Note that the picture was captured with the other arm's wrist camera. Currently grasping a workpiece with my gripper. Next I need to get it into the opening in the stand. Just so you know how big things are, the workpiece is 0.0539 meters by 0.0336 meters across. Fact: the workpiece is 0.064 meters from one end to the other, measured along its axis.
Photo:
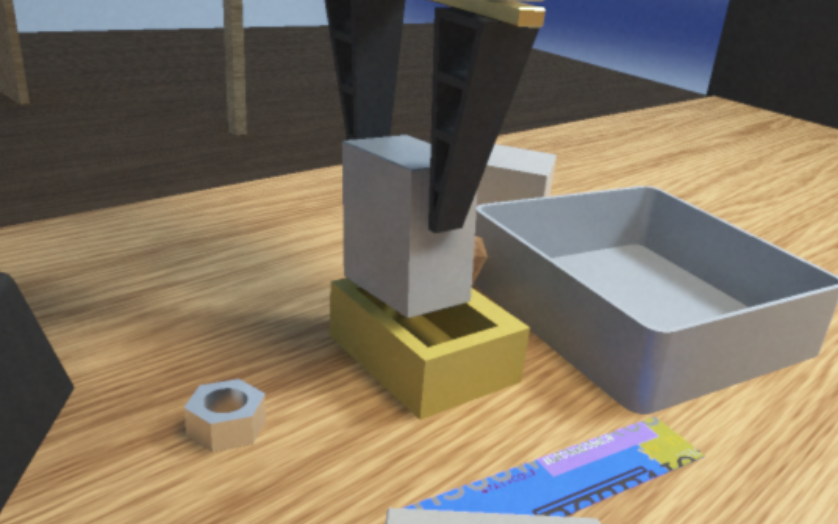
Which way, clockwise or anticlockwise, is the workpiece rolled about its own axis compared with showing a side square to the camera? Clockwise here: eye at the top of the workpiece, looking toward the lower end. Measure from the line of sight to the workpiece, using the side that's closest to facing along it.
Anticlockwise

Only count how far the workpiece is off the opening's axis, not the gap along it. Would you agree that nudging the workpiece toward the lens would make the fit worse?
No

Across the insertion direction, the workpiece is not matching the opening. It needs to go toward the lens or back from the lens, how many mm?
Toward the lens, 8.0 mm.

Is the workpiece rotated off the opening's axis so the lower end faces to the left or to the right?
Right

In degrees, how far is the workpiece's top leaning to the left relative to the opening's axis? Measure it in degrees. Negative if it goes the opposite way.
+3

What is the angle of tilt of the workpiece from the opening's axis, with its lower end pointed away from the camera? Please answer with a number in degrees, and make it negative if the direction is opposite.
-4

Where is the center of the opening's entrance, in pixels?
(425, 306)

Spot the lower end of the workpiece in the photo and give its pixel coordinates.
(405, 289)

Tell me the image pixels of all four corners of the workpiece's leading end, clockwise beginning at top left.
(345, 277), (403, 264), (468, 302), (408, 318)

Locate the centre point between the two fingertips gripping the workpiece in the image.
(405, 203)

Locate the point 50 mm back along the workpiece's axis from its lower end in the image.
(408, 183)

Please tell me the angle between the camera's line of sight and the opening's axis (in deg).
61 degrees

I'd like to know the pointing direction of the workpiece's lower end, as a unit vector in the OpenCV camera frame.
[-0.07, 0.91, 0.40]

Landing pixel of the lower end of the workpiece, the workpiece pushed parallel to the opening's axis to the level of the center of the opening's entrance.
(405, 296)

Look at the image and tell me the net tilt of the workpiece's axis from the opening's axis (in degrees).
5 degrees
